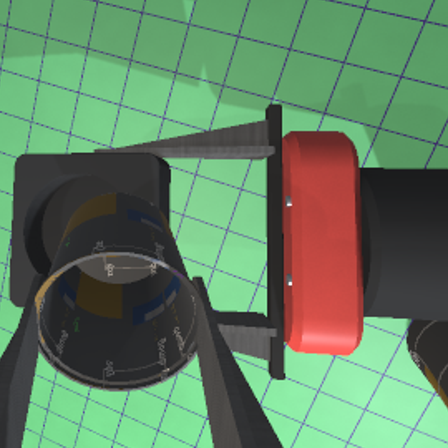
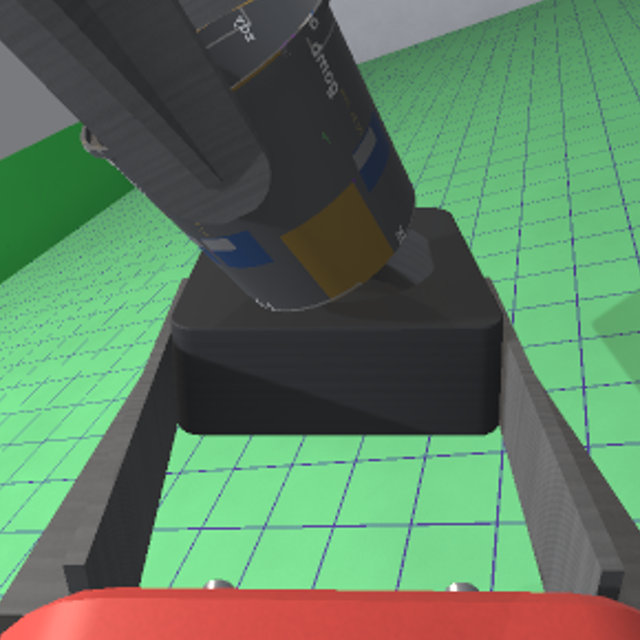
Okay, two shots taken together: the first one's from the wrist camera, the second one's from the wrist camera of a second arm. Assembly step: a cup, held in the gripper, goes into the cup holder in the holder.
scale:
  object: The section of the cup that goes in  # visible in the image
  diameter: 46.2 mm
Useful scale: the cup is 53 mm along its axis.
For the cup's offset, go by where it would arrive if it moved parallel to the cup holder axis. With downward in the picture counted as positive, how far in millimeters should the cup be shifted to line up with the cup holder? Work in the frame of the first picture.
-6.6 mm
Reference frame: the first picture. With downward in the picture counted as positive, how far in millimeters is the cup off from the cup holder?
+6.6 mm
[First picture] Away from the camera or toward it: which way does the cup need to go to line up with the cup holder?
away
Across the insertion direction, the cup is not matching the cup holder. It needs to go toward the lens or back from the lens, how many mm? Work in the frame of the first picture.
Back from the lens, 25.3 mm.
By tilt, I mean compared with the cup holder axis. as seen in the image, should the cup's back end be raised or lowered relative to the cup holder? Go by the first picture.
it should be raised.
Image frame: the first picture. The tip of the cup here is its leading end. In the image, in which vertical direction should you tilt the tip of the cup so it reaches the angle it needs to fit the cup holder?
Down
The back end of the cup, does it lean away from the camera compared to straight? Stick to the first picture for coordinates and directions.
No
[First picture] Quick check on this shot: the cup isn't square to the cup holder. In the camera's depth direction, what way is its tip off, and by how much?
Away from the camera, 11°
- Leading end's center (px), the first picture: (118, 240)
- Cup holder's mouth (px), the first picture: (76, 232)
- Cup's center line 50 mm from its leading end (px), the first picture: (117, 320)
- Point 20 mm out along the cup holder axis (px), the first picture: (60, 234)
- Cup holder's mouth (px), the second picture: (333, 252)
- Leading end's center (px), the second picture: (326, 231)
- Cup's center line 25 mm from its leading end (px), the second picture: (272, 154)
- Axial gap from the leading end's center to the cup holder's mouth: 17.0 mm
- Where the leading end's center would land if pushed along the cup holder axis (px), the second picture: (328, 297)
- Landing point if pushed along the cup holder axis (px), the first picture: (128, 237)
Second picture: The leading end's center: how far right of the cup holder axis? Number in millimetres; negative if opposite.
-1.7
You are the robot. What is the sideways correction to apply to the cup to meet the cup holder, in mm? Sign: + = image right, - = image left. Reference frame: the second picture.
+1.7 mm
